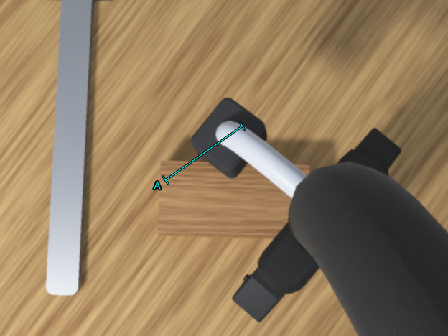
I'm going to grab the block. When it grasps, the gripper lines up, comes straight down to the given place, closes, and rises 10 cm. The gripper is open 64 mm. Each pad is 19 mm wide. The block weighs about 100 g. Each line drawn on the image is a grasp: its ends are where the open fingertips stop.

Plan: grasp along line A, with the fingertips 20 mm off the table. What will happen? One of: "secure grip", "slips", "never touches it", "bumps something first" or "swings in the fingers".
bumps something first
